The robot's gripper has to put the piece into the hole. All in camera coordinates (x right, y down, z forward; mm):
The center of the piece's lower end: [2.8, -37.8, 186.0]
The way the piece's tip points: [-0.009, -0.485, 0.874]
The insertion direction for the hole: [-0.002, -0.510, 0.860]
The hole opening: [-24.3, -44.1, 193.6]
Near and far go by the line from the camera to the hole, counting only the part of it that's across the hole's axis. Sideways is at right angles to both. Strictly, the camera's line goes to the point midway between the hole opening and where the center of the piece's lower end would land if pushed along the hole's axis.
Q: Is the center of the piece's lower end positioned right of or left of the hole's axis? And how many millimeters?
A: right, 27.0 mm

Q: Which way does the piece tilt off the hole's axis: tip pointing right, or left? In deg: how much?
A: left, 0.1°

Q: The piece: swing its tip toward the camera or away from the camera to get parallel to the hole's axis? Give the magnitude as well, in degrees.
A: toward, 1.7°
